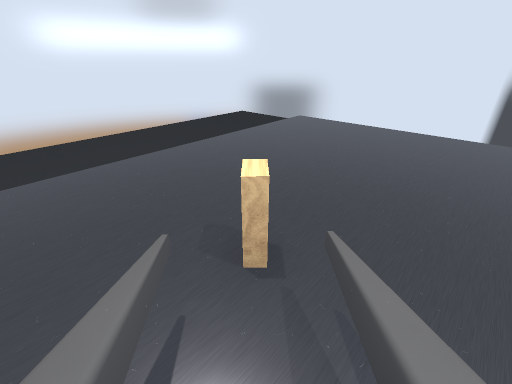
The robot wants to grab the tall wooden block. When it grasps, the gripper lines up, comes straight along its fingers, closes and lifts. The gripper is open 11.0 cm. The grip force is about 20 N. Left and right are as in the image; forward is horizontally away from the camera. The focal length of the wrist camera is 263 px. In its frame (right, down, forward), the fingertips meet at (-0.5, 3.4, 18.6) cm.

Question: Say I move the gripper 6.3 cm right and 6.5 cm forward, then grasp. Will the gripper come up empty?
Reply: Yes

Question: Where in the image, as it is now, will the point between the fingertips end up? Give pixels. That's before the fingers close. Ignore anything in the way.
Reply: (317, 196)

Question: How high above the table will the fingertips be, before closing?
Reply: 6.3 cm
